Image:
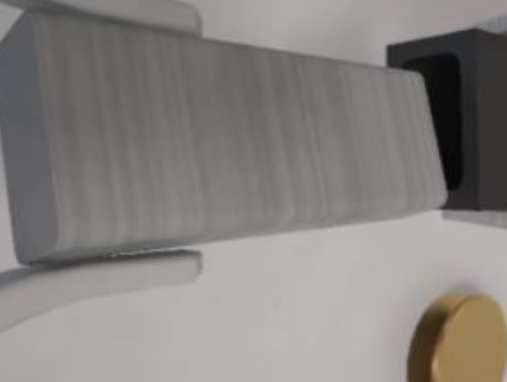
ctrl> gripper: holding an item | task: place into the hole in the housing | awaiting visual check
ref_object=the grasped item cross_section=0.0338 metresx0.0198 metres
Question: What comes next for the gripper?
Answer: Roll the item 14° clockwise, as seen from its rear end. Move the item 6.1 mm up in the image and 2.8 mm away from the camera. Then slide it straight in.
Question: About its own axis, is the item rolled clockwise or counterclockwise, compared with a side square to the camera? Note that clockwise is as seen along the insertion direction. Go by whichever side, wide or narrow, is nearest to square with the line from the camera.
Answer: Counterclockwise
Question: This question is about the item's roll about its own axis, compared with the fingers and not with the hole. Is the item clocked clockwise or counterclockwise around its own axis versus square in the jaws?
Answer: Counterclockwise
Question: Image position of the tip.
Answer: [406, 146]
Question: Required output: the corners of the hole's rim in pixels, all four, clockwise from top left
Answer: [398, 60], [460, 50], [463, 191], [401, 190]
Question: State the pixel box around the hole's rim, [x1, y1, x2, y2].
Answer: [398, 50, 463, 191]
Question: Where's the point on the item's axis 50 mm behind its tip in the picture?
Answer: [213, 144]
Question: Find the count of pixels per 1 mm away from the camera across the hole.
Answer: 2.8
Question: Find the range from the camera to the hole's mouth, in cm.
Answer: 15.7 cm
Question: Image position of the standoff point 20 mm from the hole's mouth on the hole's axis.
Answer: [374, 120]
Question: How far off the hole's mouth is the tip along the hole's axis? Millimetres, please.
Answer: 11.6 mm
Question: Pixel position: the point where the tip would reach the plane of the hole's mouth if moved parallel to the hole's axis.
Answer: [437, 147]
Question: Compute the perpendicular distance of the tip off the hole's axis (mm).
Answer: 6.7 mm
